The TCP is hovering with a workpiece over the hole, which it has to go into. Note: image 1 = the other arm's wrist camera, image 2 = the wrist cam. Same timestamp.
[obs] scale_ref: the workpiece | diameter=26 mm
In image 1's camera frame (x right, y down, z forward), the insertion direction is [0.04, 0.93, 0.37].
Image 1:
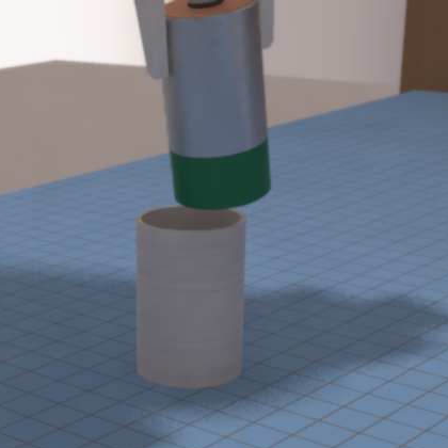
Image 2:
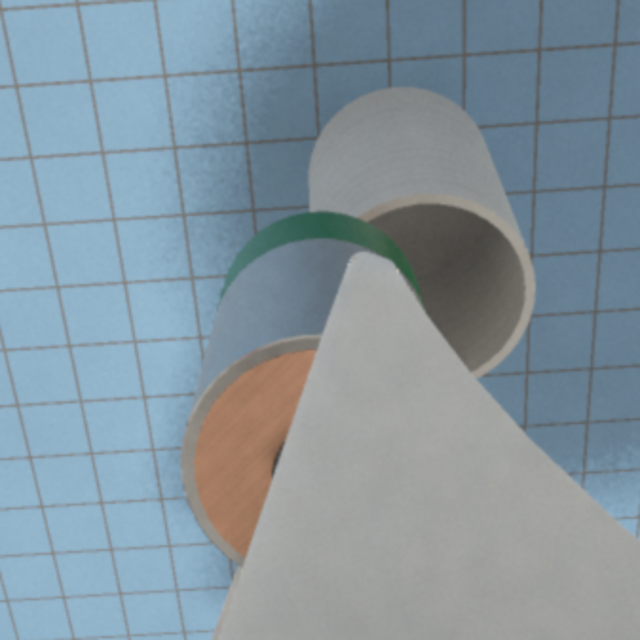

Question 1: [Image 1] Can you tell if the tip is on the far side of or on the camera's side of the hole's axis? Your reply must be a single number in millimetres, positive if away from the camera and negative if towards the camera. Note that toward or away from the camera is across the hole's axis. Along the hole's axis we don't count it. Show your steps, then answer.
Image 1: tip at (222, 192), hole at (190, 217)
Image 2: tip at (320, 309), hole at (423, 298)
Let g be the gap along the axis, d the offset away from image 1's camera, and s the offset to the right in image 1
s ≈ 8.5 mm
In image 1 it looks 6.8 mm out along the axis: 0.97 g + 0.24 d = 6.8
In image 2 it looks -1.4 mm out along the axis: 0.46 g + 0.78 d + 0.42 s = -1.4
Solving: g = 10.1 mm, d = -12.3 mm
=> -12.3
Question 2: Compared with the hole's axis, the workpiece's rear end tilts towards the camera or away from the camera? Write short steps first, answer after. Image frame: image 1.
If it were straight, the workpiece would be seen about 77° from end-on
It's seen about 69° from end-on
Its rear end leans 77 - 69 = 8° towards the camera, so its tip points away from the camera
=> towards
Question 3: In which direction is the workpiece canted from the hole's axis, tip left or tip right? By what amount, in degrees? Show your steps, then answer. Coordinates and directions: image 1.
Tip at (222, 192)
30 mm back along its center line: (212, 82)
If it were straight, that would be at (224, 78)
The difference has a component of 12.2 px left
At about 3.91 px/mm, that's 12.2 / 3.91 = 3.1 mm
Its rear end leans asin(3.1 / 30) = 6° that way, so its tip points right
=> right, 6 deg
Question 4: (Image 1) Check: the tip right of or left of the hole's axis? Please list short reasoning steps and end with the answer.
Tip at (222, 192), hole at (190, 217)
Gap along the axis ≈ 10.1 mm
Pushed straight in, it lands at (221, 228)
Its miss has a component of 30.9 px right
Scale that way ≈ 3.62 px/mm
Offset = 30.9 / 3.62 = 8.5 mm
=> right
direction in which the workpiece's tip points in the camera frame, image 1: [0.16, 0.86, 0.49]
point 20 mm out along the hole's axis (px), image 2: (438, 371)
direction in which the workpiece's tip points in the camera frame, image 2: [0.00, -0.39, 0.92]
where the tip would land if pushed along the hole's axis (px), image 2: (319, 275)
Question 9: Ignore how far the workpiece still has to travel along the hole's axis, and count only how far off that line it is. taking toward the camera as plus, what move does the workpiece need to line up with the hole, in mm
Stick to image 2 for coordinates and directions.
-5.7 mm
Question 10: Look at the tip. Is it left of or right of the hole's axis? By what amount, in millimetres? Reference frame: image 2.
left, 13.9 mm
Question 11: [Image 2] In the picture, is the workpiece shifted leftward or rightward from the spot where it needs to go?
It's shifted leftward.
